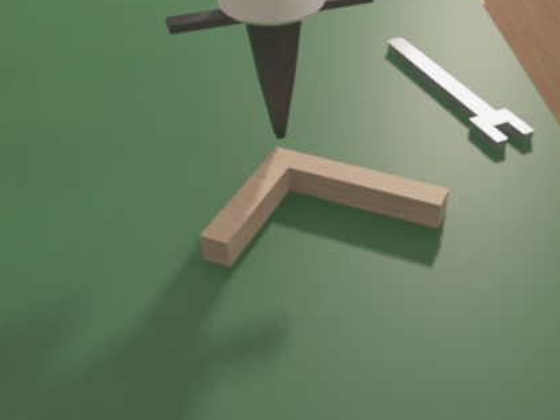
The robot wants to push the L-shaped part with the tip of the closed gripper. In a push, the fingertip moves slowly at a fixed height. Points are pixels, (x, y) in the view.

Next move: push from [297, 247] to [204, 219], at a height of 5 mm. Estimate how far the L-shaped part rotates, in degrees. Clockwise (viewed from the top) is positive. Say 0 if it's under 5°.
27
